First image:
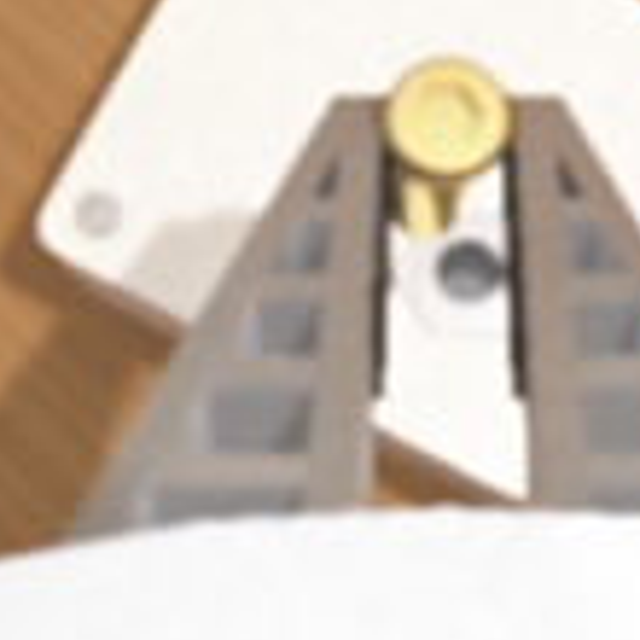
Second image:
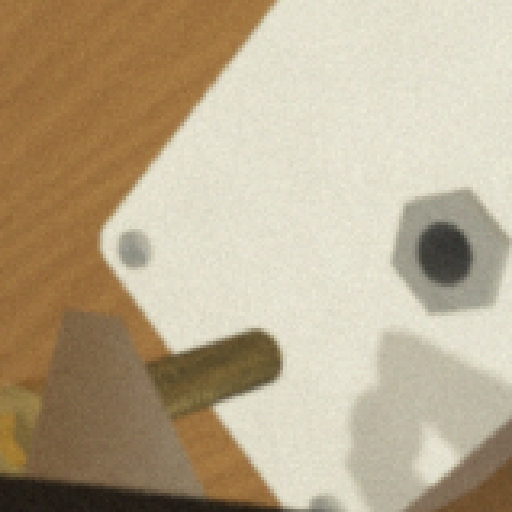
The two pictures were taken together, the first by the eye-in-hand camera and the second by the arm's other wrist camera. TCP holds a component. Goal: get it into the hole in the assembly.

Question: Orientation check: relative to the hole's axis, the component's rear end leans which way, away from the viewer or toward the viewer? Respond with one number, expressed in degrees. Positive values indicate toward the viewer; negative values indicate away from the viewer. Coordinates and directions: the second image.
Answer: 2

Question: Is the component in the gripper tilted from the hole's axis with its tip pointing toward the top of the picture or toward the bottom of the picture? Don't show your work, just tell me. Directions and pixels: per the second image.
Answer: down

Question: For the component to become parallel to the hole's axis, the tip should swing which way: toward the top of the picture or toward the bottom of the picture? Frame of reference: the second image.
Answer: up

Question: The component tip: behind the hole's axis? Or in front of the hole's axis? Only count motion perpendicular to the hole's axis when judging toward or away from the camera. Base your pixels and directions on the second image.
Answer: behind

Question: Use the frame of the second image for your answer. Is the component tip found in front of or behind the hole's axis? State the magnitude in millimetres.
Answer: 4 mm behind
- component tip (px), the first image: (424, 208)
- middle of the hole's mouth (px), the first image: (468, 272)
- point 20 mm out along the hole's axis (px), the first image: (474, 236)
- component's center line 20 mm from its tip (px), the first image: (437, 158)
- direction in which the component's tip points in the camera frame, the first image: [-0.06, 0.21, 0.97]
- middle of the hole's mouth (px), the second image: (444, 254)
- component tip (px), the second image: (261, 356)
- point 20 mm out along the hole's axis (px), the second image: (333, 296)
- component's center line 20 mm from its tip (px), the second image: (125, 403)
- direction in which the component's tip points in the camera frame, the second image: [0.69, -0.24, 0.69]
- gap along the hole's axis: 29 mm
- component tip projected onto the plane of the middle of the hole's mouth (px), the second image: (427, 290)
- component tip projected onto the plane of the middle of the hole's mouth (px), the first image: (421, 264)
